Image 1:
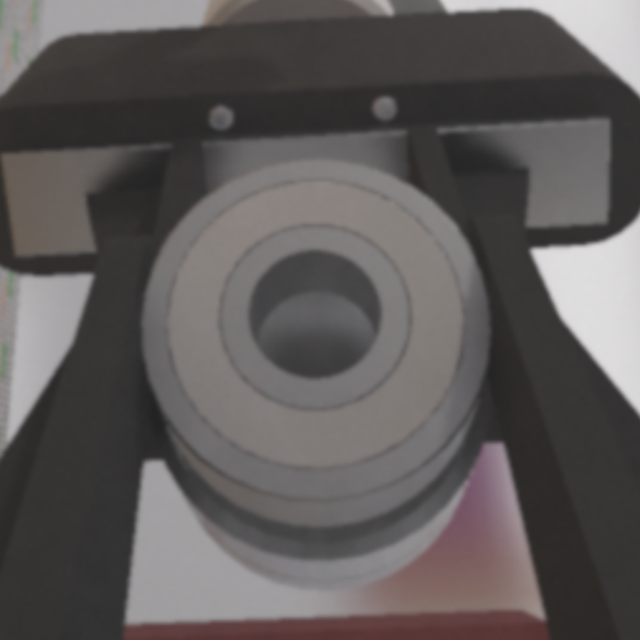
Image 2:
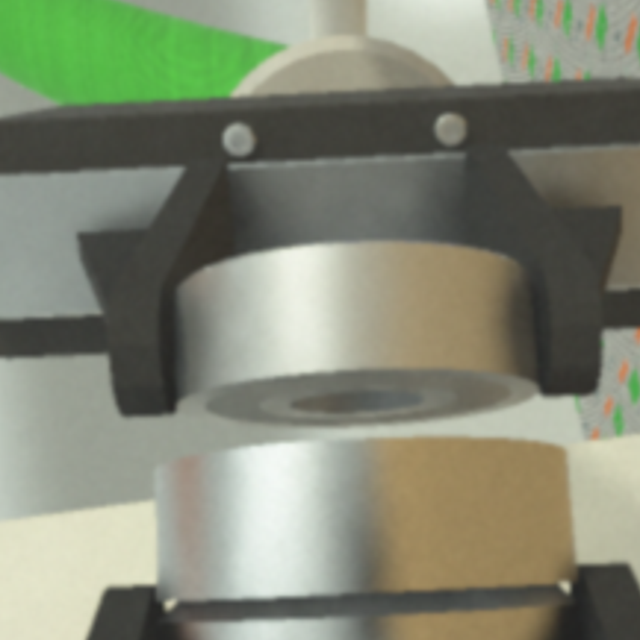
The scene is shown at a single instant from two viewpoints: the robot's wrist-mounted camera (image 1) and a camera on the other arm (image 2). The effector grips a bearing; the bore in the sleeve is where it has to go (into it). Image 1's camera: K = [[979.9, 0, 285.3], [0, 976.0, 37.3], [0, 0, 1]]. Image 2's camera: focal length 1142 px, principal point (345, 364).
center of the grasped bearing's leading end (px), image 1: (317, 350)
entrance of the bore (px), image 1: (318, 368)
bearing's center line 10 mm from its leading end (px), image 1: (315, 318)
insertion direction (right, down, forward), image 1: [0.05, 0.60, 0.80]
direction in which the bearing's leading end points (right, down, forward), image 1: [0.05, 0.60, 0.80]
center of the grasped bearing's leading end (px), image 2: (358, 402)
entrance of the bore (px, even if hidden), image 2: (361, 464)
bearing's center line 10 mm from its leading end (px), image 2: (353, 309)
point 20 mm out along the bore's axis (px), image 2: (351, 277)
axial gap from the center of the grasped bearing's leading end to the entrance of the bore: 6.4 mm
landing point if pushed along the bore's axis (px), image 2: (361, 464)
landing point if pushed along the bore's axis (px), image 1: (318, 368)
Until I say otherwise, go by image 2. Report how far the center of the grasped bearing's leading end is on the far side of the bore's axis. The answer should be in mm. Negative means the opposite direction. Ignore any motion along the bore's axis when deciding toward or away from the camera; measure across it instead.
0.0
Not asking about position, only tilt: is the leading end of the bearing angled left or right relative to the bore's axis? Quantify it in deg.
0°
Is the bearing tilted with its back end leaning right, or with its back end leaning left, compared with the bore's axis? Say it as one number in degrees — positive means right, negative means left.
0
